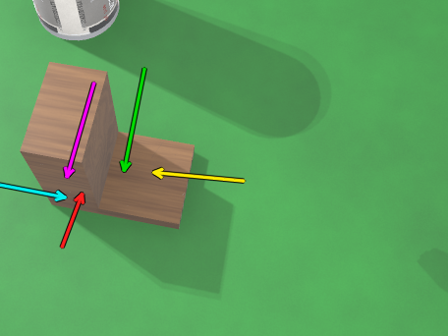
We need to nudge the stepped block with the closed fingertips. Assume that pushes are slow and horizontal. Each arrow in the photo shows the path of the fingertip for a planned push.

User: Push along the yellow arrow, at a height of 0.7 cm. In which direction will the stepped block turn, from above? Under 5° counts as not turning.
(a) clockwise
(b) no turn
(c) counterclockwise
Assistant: b
